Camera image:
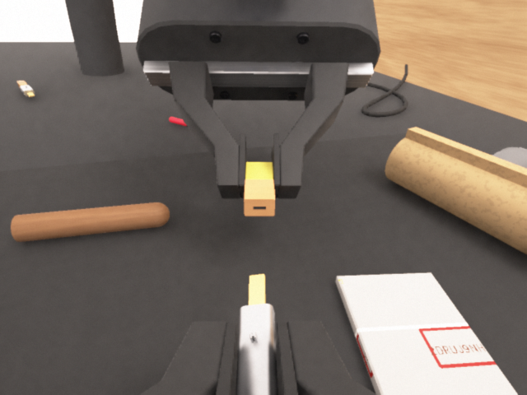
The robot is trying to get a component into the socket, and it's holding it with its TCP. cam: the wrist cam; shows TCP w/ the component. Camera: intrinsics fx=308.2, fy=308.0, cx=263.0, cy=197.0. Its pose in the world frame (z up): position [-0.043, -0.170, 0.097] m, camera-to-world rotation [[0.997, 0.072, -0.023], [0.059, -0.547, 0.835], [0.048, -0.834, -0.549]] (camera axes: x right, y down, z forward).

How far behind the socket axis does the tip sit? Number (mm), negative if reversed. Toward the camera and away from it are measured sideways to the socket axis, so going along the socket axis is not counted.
0.8

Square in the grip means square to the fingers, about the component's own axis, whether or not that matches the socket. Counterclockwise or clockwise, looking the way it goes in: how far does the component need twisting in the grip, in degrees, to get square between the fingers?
clockwise, 10 degrees

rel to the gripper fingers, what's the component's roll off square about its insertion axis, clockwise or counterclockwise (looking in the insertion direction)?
counterclockwise

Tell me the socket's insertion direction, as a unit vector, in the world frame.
[-0.08, 0.99, 0.09]

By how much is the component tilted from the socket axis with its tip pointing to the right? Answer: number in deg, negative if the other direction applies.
0

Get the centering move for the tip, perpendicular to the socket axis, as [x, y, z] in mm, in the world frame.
[0.8, 0.0, 0.8]

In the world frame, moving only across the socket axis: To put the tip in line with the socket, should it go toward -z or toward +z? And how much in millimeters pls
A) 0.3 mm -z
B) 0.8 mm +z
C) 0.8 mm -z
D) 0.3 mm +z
B

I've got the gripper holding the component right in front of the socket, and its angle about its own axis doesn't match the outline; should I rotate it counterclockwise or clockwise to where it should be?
Rotate it 10° clockwise.

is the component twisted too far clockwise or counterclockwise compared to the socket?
counterclockwise
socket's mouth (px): (259, 207)
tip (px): (257, 276)
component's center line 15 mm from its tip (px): (257, 327)
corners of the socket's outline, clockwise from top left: (253, 206), (265, 206), (265, 209), (253, 209)
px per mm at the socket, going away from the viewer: 2.2
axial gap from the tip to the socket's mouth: 28.3 mm
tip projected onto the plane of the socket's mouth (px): (257, 209)
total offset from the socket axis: 1.1 mm
